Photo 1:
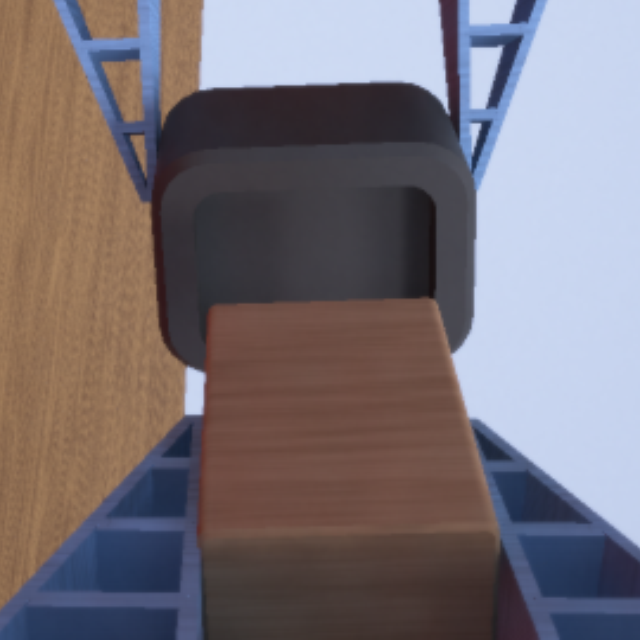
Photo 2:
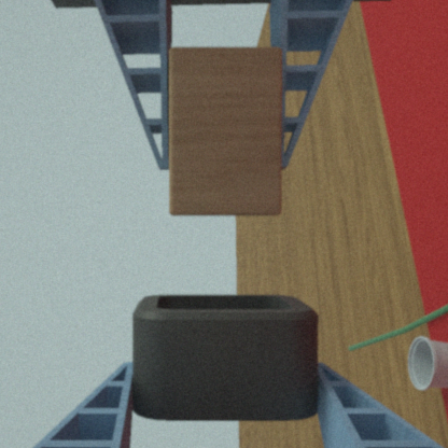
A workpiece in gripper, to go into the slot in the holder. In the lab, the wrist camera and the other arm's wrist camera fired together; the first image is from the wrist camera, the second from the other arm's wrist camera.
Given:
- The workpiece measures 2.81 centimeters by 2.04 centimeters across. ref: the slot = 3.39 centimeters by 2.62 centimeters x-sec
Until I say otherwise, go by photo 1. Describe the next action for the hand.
It's lined up and straight, so push it straight in.

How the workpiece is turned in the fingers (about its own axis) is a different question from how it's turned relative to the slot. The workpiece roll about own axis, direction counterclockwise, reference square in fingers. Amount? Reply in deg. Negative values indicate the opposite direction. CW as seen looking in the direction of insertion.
3

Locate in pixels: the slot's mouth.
(315, 272)

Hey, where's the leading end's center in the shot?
(323, 370)

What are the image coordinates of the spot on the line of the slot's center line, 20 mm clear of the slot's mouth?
(324, 350)

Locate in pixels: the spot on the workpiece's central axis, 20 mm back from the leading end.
(334, 472)

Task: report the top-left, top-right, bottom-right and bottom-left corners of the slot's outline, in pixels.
(191, 193), (436, 184), (434, 348), (201, 356)

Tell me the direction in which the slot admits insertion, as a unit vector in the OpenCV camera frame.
[0.02, -0.34, 0.94]

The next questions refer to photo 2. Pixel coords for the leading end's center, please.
(222, 215)

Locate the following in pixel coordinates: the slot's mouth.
(221, 301)

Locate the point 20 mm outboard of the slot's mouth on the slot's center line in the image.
(221, 226)

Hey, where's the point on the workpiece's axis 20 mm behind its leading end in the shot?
(222, 139)

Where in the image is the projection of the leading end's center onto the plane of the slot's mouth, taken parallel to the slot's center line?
(222, 301)

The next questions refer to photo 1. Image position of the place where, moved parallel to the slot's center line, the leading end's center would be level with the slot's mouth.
(314, 279)
